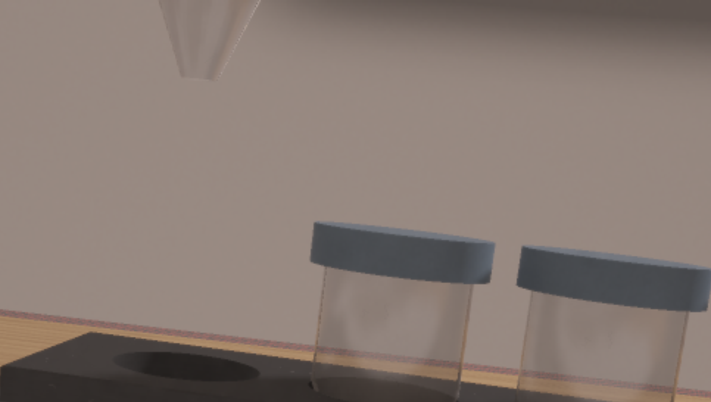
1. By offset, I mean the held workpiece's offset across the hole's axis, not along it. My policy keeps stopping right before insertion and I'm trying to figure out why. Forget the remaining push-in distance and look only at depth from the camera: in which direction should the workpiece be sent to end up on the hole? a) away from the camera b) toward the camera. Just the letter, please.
b
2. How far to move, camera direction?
9.7 mm toward the camera.
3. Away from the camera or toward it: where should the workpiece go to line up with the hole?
Toward it
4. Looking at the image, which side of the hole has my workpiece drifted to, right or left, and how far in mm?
Left, 3.0 mm
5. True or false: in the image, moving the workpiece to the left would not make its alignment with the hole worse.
False
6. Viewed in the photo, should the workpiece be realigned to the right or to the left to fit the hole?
Right
